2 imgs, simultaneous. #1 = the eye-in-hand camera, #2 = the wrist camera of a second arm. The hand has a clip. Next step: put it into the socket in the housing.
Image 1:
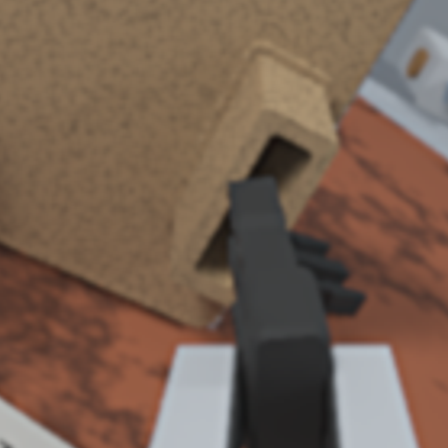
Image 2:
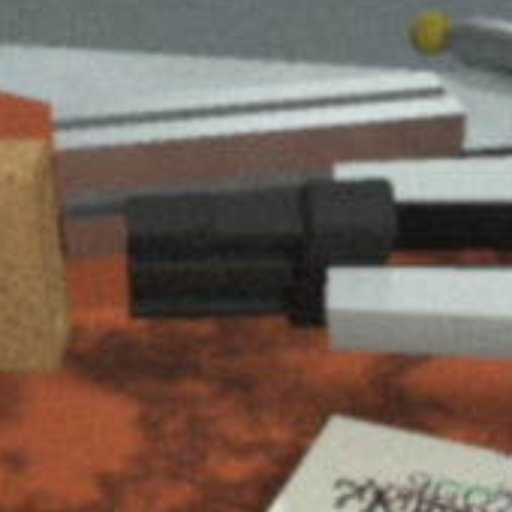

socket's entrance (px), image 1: (251, 214)
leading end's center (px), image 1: (251, 249)
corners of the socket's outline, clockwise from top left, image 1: (272, 130), (315, 152), (232, 290), (190, 271)
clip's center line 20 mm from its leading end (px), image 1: (266, 322)
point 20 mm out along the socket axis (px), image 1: (253, 267)
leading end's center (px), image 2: (126, 260)
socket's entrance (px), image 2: (51, 258)
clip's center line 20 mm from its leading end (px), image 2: (243, 258)
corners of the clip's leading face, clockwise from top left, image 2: (125, 195), (127, 283), (128, 320), (125, 235)
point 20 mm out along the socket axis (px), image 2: (167, 258)
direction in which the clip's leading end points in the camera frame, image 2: [-1.00, 0.02, -0.07]
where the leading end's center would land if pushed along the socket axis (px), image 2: (52, 260)
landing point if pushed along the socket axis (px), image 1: (250, 216)

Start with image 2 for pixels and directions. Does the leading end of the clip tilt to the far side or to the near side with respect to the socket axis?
near side

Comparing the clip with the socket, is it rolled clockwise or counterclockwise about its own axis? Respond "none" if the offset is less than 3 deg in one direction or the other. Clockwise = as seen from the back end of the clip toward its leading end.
counterclockwise

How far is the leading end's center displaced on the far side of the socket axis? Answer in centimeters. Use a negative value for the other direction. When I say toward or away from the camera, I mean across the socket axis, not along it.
0.02

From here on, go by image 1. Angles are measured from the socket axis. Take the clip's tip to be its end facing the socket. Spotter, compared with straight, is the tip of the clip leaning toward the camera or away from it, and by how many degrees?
Toward the camera, 6.7°

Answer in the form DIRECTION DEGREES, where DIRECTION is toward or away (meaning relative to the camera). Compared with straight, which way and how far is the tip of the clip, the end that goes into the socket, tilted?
toward 6.7

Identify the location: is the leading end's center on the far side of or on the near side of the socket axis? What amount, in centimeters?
0.04 cm to the far side
